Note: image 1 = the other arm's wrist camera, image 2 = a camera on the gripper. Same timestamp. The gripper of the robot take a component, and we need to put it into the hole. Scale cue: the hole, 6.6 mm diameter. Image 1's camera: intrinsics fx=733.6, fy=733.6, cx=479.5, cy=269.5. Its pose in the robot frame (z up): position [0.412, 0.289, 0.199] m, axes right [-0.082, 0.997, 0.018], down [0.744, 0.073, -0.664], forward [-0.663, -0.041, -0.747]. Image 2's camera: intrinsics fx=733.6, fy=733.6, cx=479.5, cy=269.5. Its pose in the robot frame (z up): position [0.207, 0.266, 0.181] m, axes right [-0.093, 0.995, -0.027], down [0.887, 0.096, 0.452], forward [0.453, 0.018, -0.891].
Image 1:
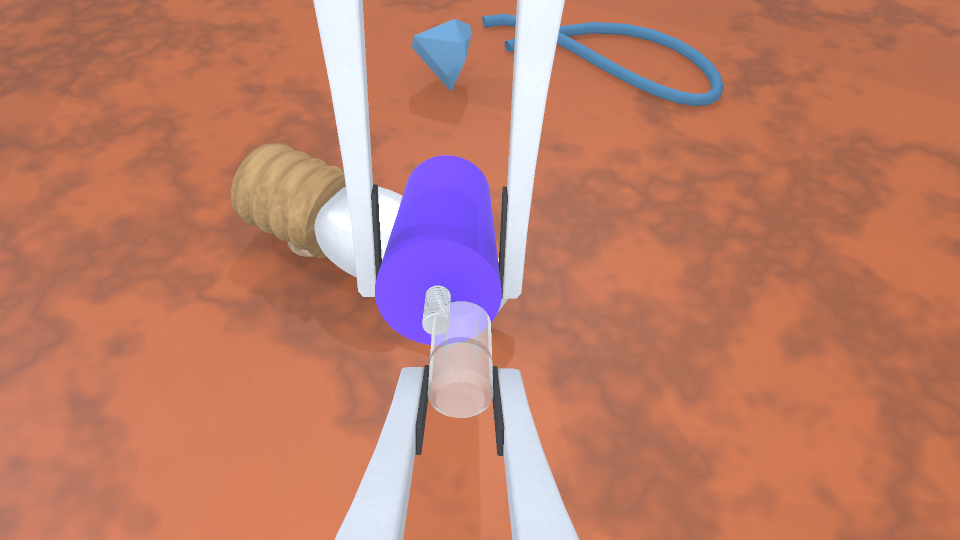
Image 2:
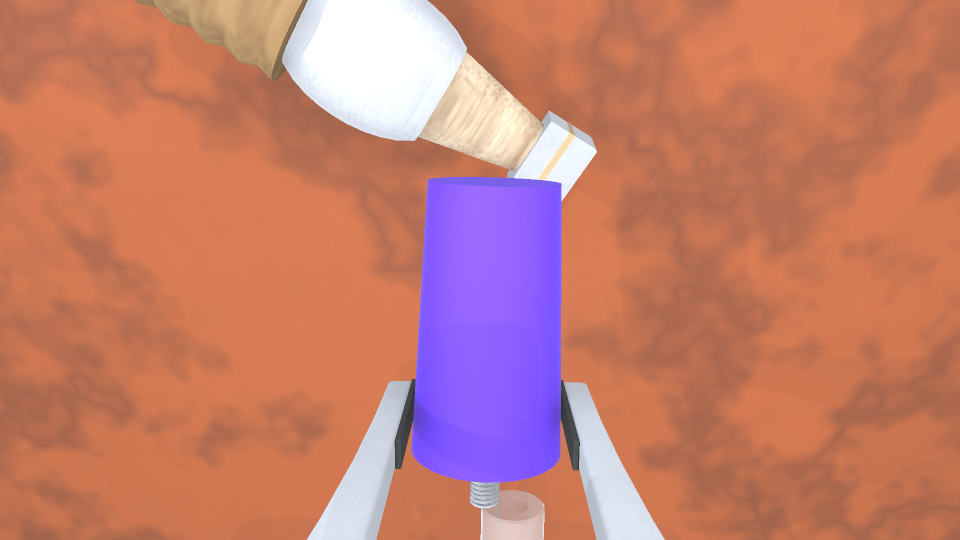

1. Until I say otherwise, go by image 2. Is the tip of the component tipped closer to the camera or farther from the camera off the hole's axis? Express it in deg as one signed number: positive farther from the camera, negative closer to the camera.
-0.9

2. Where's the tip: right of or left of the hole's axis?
left

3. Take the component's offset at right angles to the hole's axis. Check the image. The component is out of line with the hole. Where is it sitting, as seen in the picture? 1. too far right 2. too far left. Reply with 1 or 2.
2

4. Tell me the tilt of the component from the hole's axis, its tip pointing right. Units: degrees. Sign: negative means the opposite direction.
-0.8

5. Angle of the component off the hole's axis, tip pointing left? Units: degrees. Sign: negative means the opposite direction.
+0.8

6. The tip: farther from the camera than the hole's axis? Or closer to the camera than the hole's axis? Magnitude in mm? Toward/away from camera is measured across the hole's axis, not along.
0.5 mm farther
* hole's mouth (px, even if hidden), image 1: (461, 323)
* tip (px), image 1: (435, 325)
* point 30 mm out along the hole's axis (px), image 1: (463, 251)
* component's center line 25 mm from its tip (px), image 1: (441, 265)
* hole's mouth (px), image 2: (512, 504)
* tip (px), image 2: (484, 501)
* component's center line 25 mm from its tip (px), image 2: (488, 383)
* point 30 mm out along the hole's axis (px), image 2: (516, 362)
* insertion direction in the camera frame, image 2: [-0.01, 0.98, 0.20]
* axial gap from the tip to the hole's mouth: 0.2 mm
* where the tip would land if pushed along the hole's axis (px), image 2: (484, 502)
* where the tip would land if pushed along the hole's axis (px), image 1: (435, 325)

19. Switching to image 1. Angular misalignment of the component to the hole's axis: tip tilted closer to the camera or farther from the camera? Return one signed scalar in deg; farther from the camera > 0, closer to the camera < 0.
-0.9

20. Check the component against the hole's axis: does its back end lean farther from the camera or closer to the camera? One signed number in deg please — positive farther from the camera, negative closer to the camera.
+0.9
